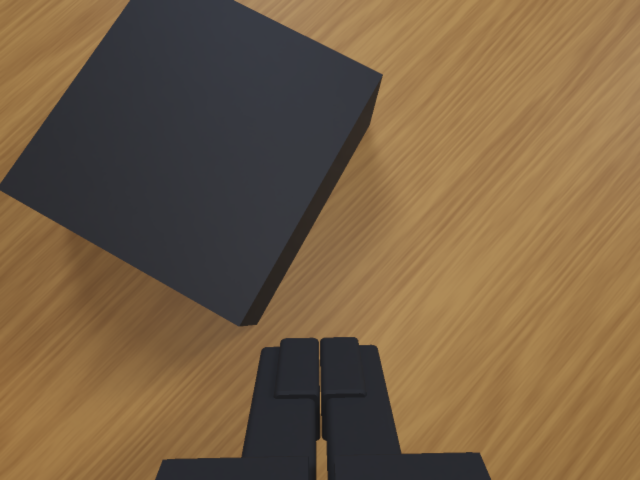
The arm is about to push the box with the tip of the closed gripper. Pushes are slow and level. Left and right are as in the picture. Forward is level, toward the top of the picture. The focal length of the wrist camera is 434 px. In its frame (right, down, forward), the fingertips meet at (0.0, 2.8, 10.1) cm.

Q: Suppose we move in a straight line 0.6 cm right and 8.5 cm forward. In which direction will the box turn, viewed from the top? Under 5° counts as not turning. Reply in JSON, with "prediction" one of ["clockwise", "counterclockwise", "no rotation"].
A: {"prediction": "counterclockwise"}

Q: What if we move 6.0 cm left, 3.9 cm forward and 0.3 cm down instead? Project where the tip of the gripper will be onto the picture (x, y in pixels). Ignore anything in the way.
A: (84, 200)

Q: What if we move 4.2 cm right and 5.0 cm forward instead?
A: (485, 154)

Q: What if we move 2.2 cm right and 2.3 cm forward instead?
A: (409, 260)

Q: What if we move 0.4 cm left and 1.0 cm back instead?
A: (300, 404)
